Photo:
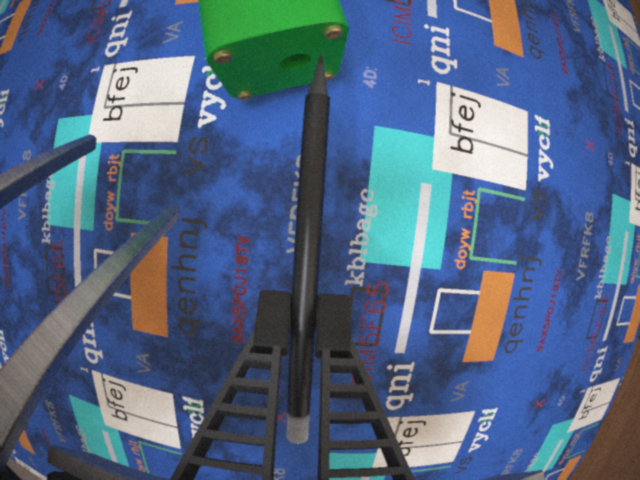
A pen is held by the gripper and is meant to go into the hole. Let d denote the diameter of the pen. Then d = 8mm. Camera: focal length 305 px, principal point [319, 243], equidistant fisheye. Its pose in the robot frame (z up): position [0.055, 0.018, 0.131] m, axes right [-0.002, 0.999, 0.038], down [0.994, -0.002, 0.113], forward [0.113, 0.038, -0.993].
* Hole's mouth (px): [295, 62]
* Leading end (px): [320, 55]
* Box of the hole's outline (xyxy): [279, 53, 311, 69]
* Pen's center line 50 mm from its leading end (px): [310, 202]
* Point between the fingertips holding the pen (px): [304, 298]
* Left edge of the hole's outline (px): [279, 66]
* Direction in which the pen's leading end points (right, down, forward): [0.06, -1.00, -0.07]
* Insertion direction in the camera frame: [-0.23, -0.97, -0.12]
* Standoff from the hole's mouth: 1.4 mm
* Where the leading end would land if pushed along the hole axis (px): [319, 52]
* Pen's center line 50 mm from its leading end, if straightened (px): [358, 199]
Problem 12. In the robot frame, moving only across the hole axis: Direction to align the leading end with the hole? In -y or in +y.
-y
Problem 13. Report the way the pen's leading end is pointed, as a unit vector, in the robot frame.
[-1.00, 0.06, -0.04]
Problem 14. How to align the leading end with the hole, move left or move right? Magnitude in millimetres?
Left, 8.8 mm
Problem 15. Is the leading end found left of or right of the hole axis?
Right
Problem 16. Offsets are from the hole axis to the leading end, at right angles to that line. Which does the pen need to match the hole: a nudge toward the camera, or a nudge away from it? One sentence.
It needs a nudge away from the camera.
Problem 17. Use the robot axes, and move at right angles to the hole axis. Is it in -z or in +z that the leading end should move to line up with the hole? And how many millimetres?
-z, 3.7 mm
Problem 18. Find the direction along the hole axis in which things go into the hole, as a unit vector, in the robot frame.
[-0.97, -0.23, 0.00]
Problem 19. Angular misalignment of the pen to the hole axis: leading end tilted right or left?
Right
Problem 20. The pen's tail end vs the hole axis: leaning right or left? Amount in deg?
Left, 16.8 degrees
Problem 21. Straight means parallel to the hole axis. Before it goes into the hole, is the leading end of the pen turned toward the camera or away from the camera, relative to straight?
away
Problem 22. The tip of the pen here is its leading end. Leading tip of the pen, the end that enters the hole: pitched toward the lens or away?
Away
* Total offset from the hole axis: 9.2 mm
